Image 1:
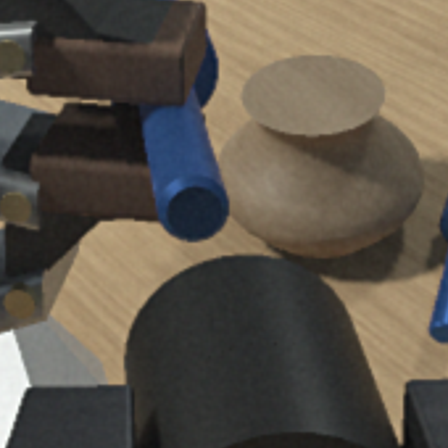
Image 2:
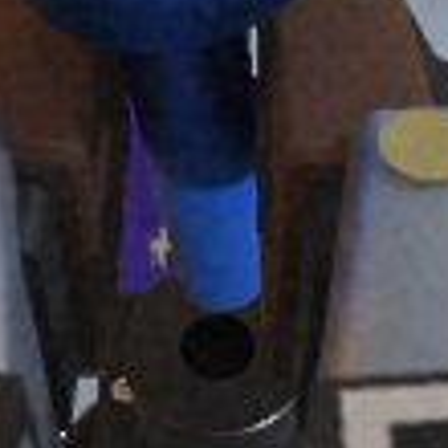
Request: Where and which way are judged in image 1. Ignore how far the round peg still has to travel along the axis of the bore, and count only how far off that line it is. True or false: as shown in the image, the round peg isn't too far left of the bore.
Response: False

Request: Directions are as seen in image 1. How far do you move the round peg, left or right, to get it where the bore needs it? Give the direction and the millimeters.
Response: 1.4 mm right

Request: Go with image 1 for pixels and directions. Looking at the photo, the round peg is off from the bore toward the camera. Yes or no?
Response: Yes

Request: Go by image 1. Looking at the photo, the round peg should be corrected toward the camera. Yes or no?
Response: No

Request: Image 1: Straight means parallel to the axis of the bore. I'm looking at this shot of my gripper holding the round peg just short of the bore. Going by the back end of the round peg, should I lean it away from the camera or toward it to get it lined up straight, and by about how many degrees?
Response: Toward the camera, 4°
